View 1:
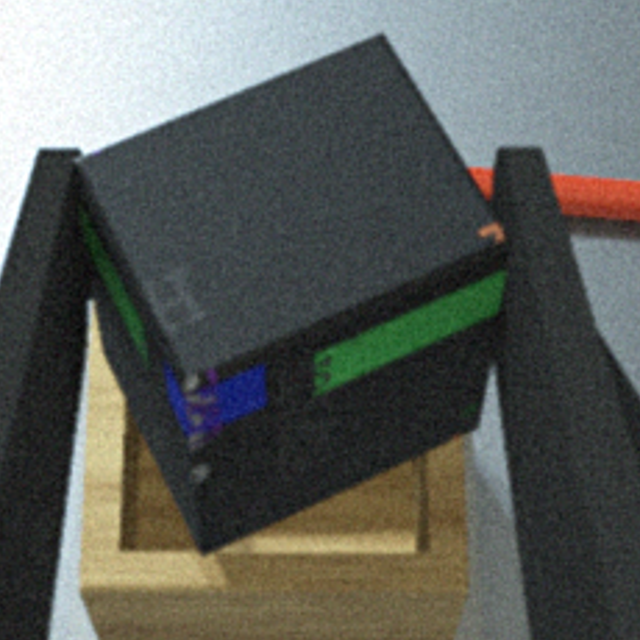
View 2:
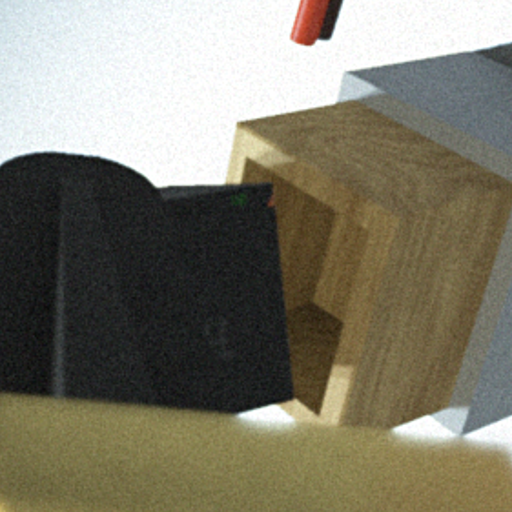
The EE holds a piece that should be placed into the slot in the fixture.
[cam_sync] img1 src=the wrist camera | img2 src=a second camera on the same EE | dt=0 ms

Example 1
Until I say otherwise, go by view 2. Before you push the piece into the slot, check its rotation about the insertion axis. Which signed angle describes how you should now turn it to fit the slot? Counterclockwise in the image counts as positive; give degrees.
-26.2°
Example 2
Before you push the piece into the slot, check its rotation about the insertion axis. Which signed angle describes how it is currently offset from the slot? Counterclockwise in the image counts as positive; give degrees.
+26.2°
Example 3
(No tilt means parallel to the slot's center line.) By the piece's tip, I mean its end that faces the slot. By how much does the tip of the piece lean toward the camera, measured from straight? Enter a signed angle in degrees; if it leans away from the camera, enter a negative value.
3.5°
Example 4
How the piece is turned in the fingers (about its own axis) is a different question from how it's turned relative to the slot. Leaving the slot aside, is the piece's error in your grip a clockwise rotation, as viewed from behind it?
No
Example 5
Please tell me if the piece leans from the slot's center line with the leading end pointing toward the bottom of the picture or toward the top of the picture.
down
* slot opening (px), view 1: (274, 433)
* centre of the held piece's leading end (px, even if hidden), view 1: (288, 394)
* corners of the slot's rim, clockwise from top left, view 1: (127, 320), (422, 320), (429, 552), (118, 552)
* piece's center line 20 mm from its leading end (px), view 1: (289, 288)
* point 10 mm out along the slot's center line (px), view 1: (273, 395)
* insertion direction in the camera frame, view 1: [0.00, 0.44, 0.90]
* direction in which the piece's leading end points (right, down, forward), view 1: [0.00, 0.51, 0.86]
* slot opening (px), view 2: (282, 285)
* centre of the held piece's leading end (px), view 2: (234, 286)
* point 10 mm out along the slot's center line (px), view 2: (223, 302)
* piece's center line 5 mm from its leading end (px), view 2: (201, 293)
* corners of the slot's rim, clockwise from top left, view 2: (245, 155), (368, 230), (319, 417), (209, 332)
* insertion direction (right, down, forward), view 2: [0.82, -0.20, 0.54]
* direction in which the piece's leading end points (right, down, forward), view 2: [0.86, -0.16, 0.48]
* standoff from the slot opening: 7.7 mm
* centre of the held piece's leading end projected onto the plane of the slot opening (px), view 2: (279, 273)
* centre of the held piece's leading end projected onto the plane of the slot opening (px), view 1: (288, 423)
